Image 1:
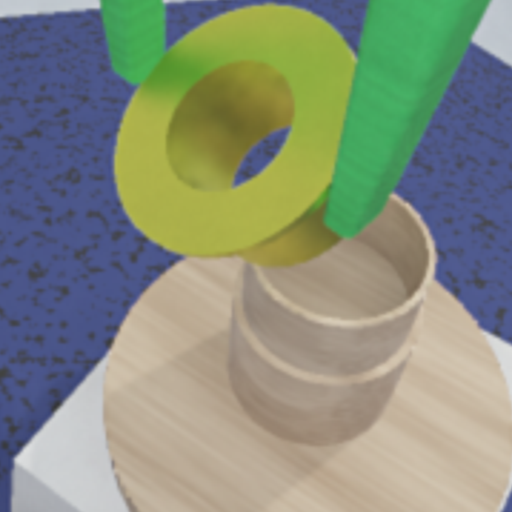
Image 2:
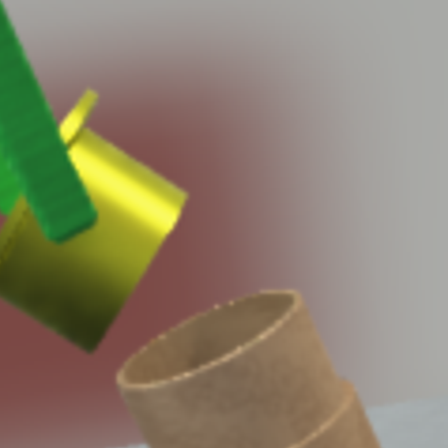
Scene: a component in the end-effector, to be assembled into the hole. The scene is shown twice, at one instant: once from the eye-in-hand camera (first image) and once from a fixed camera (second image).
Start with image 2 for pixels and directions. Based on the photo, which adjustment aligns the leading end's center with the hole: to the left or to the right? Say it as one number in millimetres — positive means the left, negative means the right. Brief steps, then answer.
Leading end at [138, 275], hole at [207, 337]
Gap along the axis ≈ 13.3 mm
Pushed straight in, it lands at [170, 339]
Its miss has a component of 34.6 px to the left
Scale that way ≈ 5.37 px/mm
Offset = 34.6 / 5.37 = 6.4 mm
Final answer: -6.4
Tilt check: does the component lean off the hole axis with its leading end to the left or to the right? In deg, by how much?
Right, 32 degrees
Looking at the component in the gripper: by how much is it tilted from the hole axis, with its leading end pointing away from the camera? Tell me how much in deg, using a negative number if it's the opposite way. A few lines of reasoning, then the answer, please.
If it were straight, the component would be seen about 78° from end-on
It's seen about 88° from end-on
Its rear end leans 88 - 78 = 10° further from the camera, so its leading end points nearer to the camera
Final answer: -10
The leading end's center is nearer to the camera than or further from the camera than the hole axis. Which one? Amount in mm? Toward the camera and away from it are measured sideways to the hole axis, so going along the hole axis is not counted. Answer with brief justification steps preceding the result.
Image 2: leading end at [138, 275], hole at [207, 337]
Image 1: leading end at [288, 182], hole at [340, 245]
Let g be the gap along the axis, d the offset away from image 2's camera, and s the offset to the right in image 2
s ≈ -6.4 mm
In image 2 it looks 15.5 mm out along the axis: 0.97 g + 0.24 d = 15.5
In image 1 it looks -12.5 mm across the axis (right is positive): -0.79 d + 0.61 s = -12.5
Solving: g = 13.3 mm, d = 10.9 mm
Final answer: Further, 10.9 mm
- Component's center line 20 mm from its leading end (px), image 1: [239, 136]
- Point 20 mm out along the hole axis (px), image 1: [357, 179]
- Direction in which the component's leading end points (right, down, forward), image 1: [0.52, 0.35, 0.78]
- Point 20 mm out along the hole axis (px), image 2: [159, 237]
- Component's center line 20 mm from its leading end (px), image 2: [44, 214]
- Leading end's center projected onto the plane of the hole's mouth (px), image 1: [281, 225]
